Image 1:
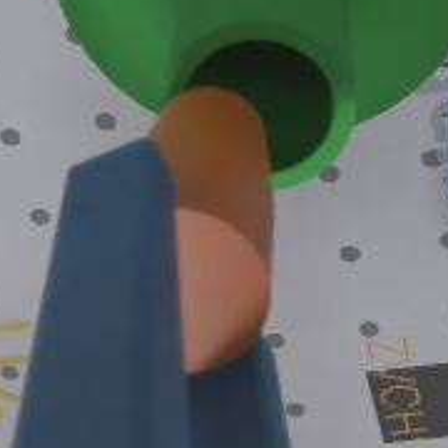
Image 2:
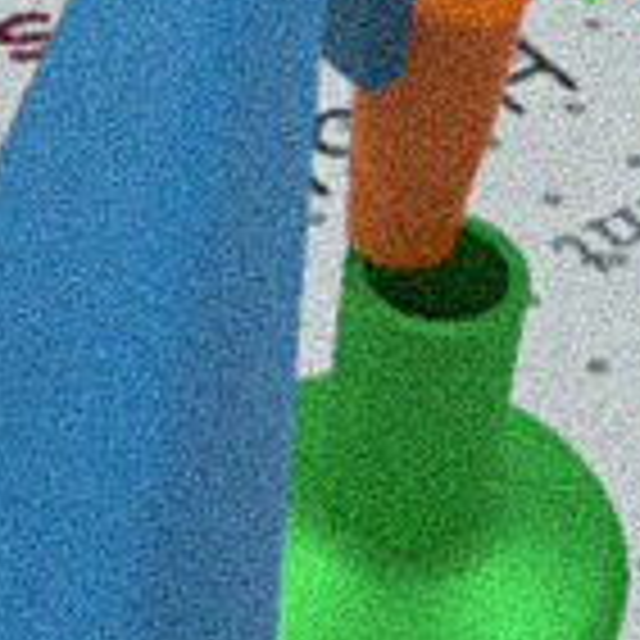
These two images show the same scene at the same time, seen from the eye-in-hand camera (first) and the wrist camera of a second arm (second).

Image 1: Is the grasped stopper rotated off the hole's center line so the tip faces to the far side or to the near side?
far side

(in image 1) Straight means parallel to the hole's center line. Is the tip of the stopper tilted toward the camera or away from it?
away

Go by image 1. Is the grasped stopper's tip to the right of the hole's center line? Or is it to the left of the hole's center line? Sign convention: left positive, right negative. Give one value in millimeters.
5

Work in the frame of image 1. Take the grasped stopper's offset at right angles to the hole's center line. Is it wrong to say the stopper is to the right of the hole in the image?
Yes

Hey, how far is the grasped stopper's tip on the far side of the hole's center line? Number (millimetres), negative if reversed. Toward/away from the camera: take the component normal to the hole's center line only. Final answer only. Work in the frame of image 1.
3
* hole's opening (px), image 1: (257, 108)
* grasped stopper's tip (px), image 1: (209, 138)
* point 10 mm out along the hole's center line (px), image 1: (255, 154)
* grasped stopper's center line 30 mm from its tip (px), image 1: (180, 275)
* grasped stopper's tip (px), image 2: (398, 232)
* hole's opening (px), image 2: (437, 270)
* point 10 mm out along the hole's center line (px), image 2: (448, 201)
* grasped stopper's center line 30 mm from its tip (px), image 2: (444, 7)
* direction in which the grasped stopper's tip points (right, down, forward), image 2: [-0.16, 0.82, 0.54]
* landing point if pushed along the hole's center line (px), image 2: (396, 243)
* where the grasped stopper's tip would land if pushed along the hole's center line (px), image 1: (210, 131)

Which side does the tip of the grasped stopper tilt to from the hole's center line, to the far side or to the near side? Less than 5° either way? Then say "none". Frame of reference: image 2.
none

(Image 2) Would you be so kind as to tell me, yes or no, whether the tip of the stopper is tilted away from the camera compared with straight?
No
